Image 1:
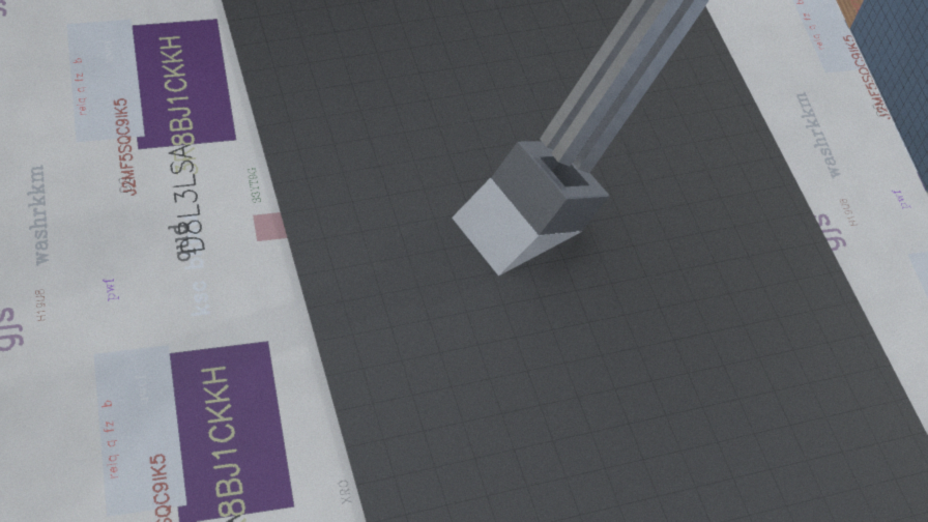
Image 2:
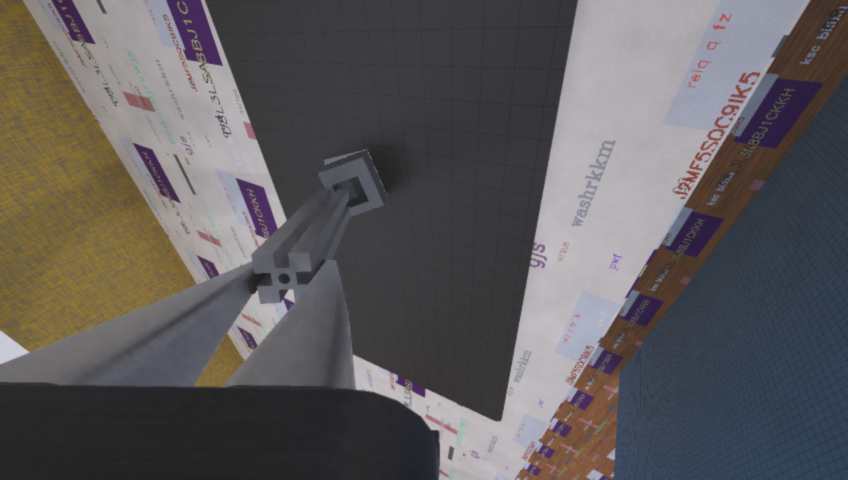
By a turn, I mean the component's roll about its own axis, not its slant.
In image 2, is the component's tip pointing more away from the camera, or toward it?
Away
